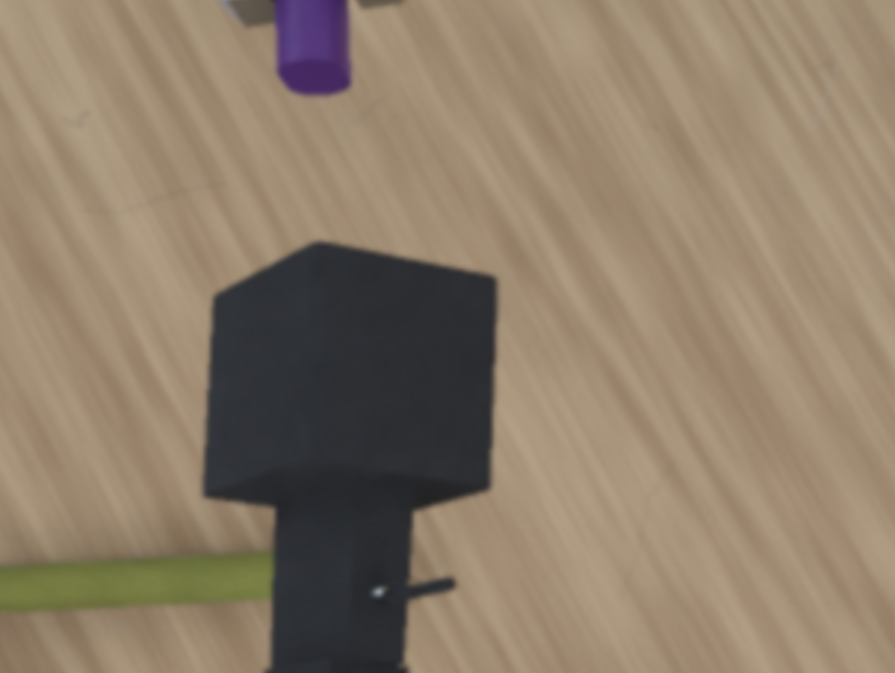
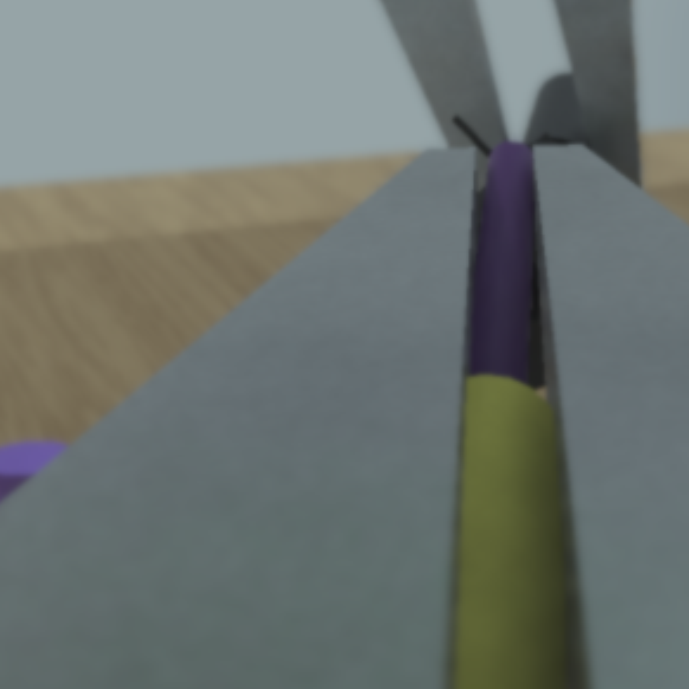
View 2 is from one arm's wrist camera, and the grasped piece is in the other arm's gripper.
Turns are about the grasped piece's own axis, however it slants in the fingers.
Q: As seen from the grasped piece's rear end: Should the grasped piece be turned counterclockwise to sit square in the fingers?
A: yes
